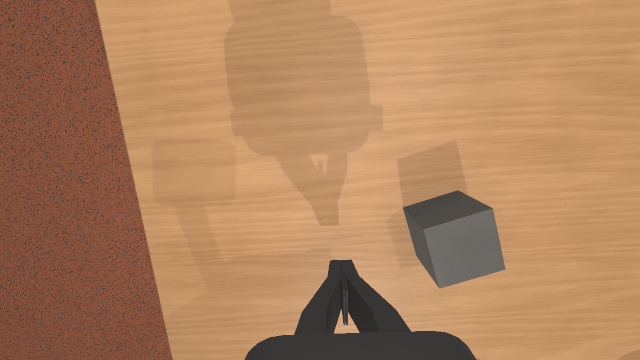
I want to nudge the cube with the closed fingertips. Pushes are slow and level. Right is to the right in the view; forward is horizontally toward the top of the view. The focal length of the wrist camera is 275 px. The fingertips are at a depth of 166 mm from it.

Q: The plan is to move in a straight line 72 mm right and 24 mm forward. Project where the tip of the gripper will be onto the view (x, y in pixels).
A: (465, 237)

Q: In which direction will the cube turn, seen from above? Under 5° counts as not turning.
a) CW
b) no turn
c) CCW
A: a

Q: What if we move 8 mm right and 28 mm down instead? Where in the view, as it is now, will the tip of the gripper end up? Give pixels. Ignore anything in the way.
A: (349, 253)
